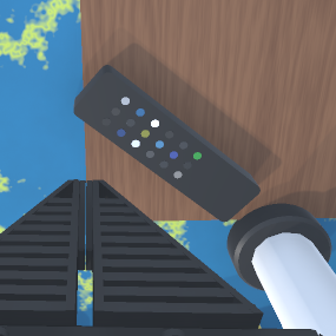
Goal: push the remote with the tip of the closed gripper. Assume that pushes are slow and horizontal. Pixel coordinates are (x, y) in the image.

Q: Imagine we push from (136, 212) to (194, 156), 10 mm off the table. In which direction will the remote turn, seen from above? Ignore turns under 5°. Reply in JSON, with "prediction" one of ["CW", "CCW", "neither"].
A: {"prediction": "CCW"}
